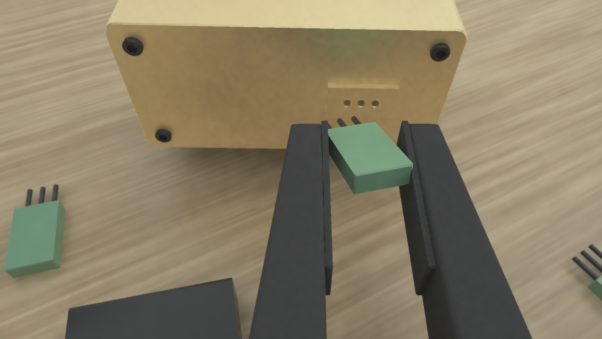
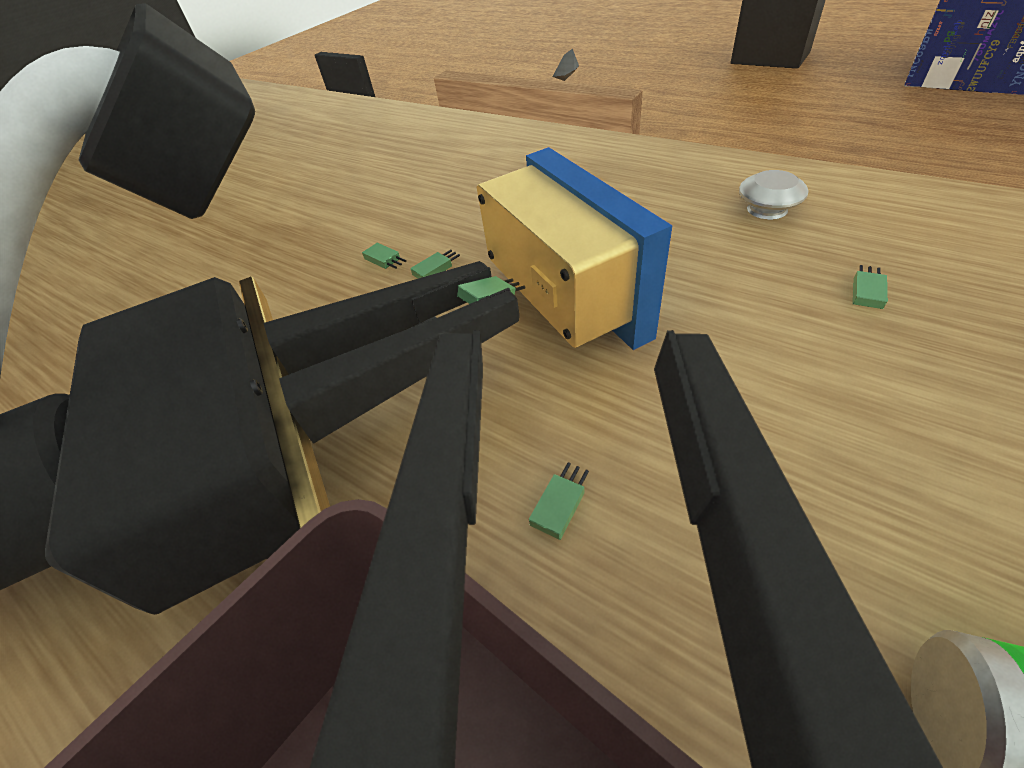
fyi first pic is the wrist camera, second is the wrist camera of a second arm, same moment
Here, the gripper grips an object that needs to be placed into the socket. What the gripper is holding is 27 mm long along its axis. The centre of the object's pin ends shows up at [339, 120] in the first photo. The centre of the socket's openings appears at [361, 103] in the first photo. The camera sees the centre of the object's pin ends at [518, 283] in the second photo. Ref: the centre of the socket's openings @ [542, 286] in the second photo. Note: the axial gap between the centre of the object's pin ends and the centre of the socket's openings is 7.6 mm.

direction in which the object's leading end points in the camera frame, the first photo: [-0.25, -0.50, 0.83]
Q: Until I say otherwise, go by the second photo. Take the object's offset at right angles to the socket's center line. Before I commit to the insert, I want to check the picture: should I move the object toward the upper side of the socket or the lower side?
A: Move it toward the lower side in the picture.
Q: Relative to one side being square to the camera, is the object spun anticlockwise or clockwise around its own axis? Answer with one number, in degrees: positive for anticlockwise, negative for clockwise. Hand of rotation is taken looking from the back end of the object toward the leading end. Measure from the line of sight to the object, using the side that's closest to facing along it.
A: -34
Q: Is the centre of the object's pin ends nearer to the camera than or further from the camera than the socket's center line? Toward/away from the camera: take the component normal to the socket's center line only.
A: further
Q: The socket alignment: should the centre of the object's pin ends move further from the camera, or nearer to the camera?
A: nearer
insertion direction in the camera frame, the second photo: [0.87, -0.42, 0.24]
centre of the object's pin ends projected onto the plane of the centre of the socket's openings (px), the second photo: [534, 276]
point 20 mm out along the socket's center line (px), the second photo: [498, 306]
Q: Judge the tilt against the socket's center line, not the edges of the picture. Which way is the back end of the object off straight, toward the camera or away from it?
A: Toward the camera, by 24°.
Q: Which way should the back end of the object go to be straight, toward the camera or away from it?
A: Away from the camera, by 24°.
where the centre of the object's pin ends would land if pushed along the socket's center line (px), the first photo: [338, 98]
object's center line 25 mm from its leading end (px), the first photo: [380, 175]
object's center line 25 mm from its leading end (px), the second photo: [470, 296]
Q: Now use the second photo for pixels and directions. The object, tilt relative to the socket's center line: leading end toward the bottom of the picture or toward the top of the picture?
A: down
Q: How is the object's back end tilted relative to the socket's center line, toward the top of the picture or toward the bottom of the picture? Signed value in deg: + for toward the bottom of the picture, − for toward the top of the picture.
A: -6
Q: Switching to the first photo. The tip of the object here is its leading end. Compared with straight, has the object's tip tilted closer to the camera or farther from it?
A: Farther from the camera.
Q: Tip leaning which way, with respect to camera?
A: Away from the camera.
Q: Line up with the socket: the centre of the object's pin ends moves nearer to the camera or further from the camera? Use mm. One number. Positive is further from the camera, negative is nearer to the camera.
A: 2.4
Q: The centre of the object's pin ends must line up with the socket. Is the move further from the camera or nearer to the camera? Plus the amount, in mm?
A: further, 2.4 mm
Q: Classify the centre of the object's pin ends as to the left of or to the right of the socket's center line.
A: left
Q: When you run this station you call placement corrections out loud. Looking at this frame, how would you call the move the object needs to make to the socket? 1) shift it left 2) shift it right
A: 2
